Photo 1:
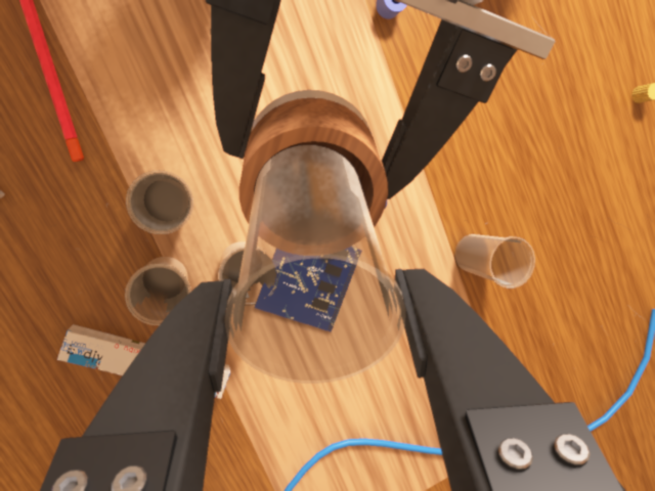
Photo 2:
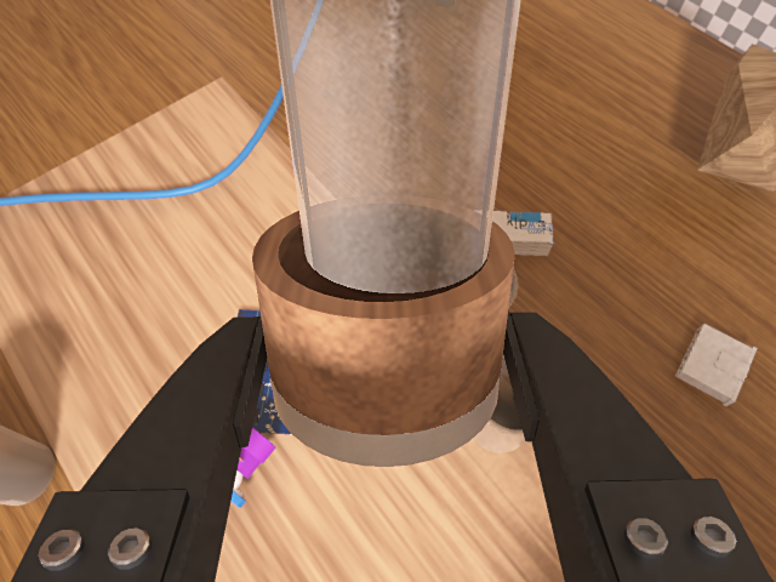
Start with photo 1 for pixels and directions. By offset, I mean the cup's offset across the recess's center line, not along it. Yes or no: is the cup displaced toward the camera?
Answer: Yes
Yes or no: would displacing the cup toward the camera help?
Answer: No
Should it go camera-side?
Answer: No.
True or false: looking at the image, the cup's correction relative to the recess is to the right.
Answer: True
